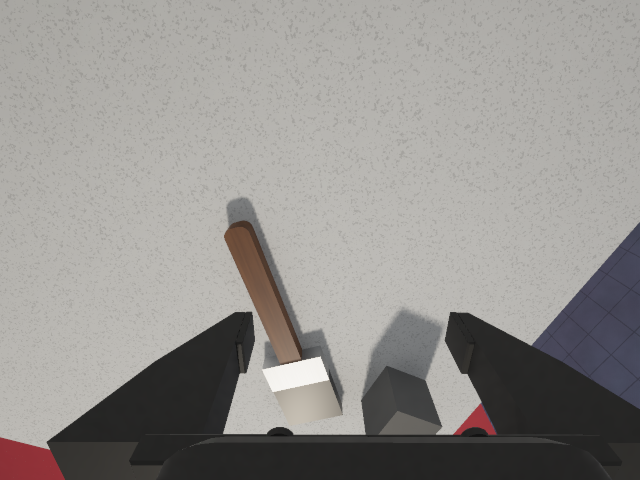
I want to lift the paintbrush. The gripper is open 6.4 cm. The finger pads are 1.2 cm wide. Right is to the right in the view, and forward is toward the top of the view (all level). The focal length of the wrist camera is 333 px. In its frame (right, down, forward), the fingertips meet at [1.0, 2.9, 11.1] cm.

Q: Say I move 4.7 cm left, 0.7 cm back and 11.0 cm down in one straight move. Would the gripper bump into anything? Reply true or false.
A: false
